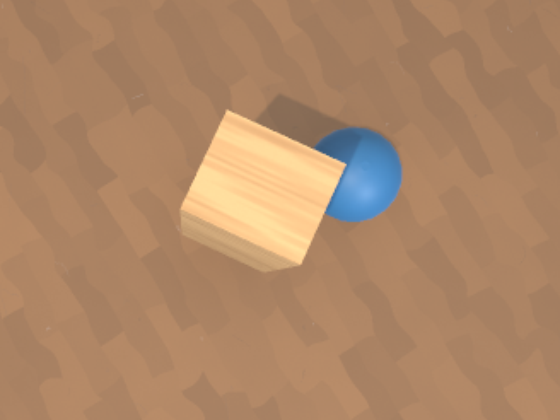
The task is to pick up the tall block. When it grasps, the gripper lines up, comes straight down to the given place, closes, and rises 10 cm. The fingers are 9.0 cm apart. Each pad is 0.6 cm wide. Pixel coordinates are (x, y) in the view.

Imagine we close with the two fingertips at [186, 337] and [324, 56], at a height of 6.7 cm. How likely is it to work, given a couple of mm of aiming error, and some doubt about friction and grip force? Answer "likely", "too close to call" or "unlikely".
likely
